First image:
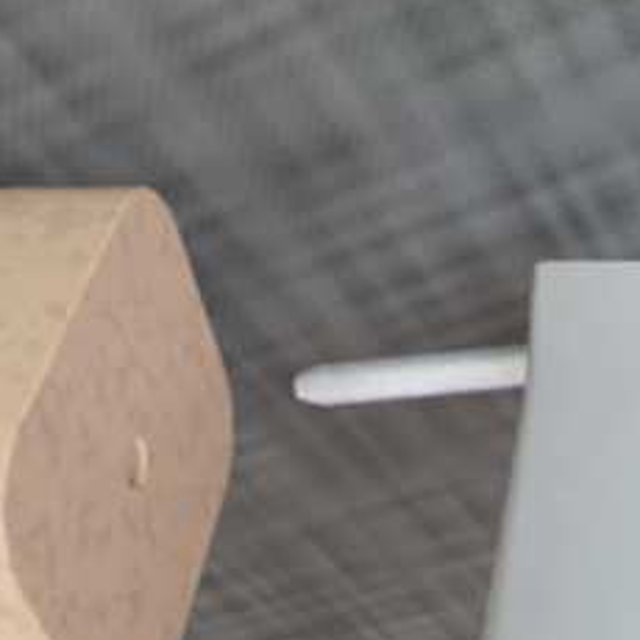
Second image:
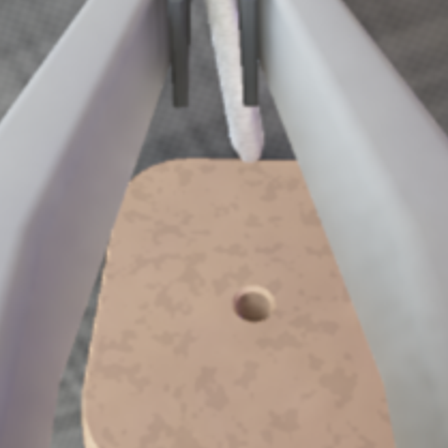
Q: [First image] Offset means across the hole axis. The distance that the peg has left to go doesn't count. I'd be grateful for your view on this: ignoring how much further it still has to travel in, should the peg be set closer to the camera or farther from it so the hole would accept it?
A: closer

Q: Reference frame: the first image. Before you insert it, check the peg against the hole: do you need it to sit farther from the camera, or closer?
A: Closer

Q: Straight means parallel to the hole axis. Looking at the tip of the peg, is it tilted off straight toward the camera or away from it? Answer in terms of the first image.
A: Away

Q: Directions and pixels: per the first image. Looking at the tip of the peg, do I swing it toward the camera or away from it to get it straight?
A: Toward

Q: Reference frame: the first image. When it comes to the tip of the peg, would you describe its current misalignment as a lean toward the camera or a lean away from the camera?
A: Away

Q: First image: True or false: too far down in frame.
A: False

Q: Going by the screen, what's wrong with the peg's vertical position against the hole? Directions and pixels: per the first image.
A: It's high

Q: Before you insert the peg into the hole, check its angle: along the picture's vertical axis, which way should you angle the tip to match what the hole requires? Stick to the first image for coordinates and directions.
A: Up
